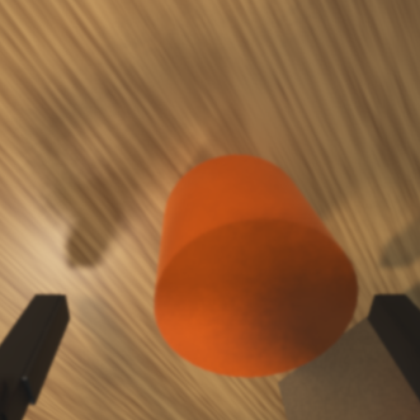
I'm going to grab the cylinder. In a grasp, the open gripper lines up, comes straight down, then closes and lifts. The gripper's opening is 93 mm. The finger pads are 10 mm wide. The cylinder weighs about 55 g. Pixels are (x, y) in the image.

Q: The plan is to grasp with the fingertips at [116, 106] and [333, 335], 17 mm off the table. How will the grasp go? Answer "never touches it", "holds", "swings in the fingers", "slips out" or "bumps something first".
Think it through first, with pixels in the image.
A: Way in: clear.
The fingers overlap it by 23 mm from their tips.
Width at the pads: 43 mm
Once gripped, the pads press on it head-on.
Weight: about 55 g
Center of mass: [241, 256], 3 mm horizontally from the middle of where it's gripped
The pads can hold that.
Answer: holds
